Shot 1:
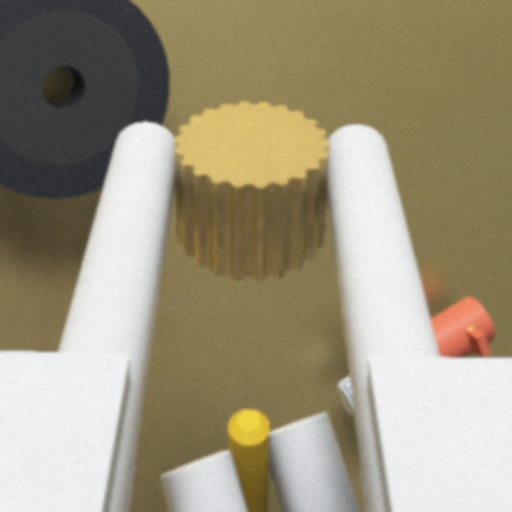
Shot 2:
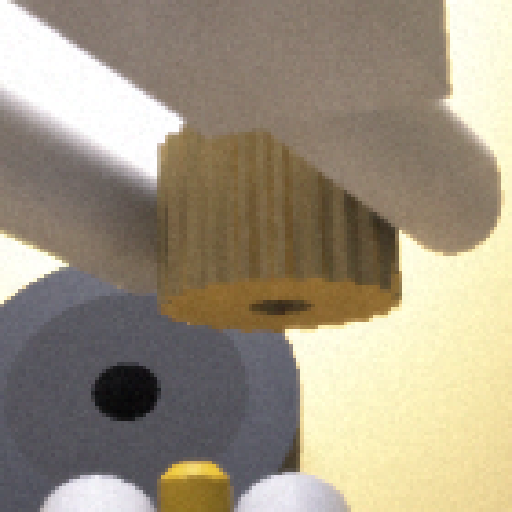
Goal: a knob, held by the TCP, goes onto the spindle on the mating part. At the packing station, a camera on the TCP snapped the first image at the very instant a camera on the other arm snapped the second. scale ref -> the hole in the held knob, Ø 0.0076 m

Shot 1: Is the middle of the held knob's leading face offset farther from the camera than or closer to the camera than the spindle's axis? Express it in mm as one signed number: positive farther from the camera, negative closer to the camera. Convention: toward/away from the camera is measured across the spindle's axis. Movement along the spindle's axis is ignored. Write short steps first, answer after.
Shot 1: leading end at (250, 229), spindle at (249, 420)
Shot 2: leading end at (280, 306), spindle at (194, 465)
Let g be the gap along the axis, d the offset away from shot 1's camera, and s the offset to the right in shot 1
s ≈ -0.1 mm
In shot 1 it looks 32.3 mm out along the axis: 0.66 g + 0.75 d = 32.3
In shot 2 it looks 18.0 mm out along the axis: 0.99 g - 0.12 d + 0.06 s = 18.0
Solving: g = 21.2 mm, d = 24.5 mm
Final answer: 24.5

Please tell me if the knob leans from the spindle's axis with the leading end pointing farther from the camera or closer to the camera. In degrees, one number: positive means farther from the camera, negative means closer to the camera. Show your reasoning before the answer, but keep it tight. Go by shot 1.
Leading end at (250, 229)
10 mm back along its center line: (251, 185)
If it were straight, that would be at (251, 185)
The difference has a component of 0.0 px farther from the camera
At about 3.21 px/mm, that's 0.0 / 3.21 = 0.0 mm
Its back end leans asin(0.0 / 10) = 0° that way
Final answer: 0
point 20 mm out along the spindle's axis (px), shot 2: (191, 271)
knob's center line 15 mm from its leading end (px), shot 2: (276, 183)
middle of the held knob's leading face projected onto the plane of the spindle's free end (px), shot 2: (286, 490)
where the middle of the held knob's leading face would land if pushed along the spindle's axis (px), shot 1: (249, 316)

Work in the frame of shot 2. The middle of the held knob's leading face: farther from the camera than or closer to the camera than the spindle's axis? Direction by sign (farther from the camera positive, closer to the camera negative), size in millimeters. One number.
22.4

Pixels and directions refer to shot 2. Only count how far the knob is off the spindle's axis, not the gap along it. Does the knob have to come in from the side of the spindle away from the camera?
Yes
